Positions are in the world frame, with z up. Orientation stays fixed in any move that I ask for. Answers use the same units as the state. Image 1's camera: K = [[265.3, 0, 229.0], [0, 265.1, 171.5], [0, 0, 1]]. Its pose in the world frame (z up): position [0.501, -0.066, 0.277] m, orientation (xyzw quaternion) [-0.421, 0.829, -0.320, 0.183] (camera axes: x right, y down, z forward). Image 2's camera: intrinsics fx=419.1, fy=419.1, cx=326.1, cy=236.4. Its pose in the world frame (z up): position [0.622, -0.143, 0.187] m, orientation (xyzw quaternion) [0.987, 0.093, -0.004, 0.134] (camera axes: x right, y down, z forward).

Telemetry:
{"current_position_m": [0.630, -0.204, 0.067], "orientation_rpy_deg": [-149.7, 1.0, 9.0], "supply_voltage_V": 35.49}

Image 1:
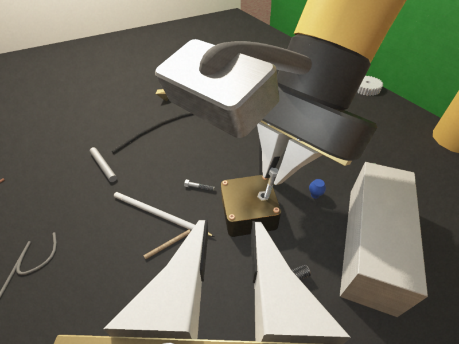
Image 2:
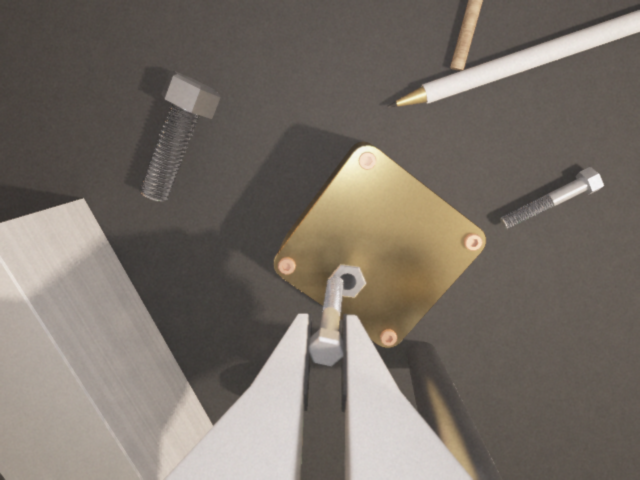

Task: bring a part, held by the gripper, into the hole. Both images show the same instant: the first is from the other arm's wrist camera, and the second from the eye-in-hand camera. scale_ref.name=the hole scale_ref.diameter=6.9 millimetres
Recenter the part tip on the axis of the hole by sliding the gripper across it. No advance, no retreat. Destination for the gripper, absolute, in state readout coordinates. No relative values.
[0.634, -0.203, 0.067]
